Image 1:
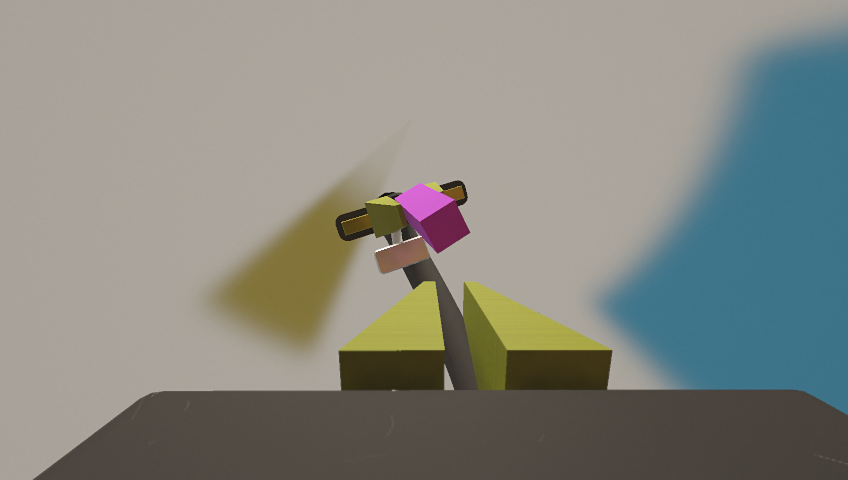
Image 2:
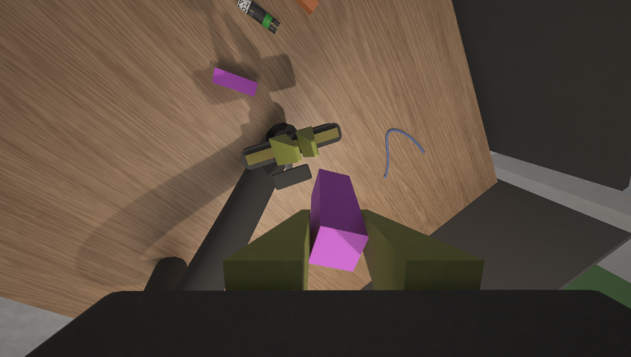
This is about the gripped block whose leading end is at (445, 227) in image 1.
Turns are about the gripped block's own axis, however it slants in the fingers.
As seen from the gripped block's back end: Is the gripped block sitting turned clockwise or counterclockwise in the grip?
clockwise
